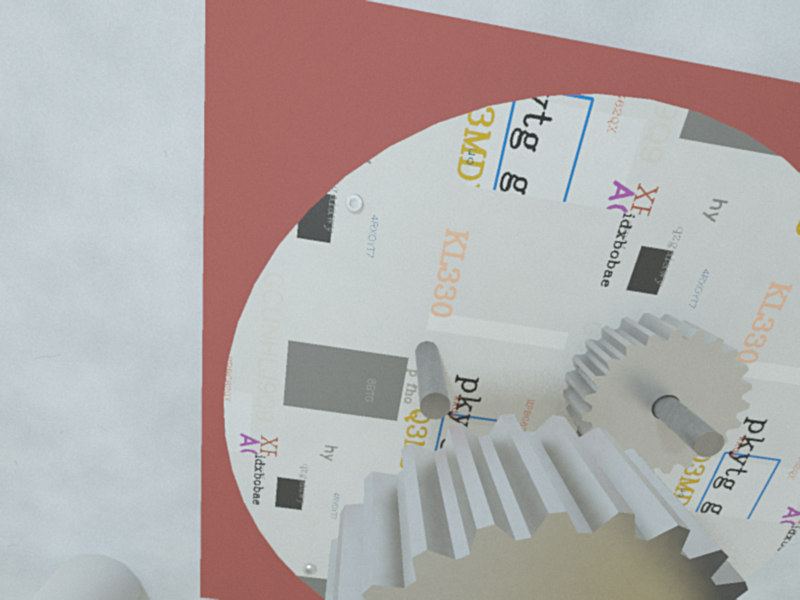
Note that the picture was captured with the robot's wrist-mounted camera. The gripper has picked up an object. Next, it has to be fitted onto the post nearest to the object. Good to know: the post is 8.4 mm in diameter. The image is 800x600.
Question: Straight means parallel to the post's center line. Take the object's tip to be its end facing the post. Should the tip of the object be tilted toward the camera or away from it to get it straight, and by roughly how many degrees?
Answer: Away from the camera, 4°
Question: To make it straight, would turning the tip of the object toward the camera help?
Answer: No
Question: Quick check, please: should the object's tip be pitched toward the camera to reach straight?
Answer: No
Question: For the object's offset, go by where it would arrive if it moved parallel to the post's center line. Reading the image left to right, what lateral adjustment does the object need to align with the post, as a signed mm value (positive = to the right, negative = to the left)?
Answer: -6.6 mm
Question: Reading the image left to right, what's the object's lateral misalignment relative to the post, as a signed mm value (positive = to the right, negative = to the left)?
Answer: +6.6 mm
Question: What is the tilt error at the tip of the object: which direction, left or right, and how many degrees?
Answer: Left, 3°
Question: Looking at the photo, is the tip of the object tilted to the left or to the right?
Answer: To the left.
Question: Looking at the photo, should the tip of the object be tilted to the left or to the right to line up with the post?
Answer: To the right.
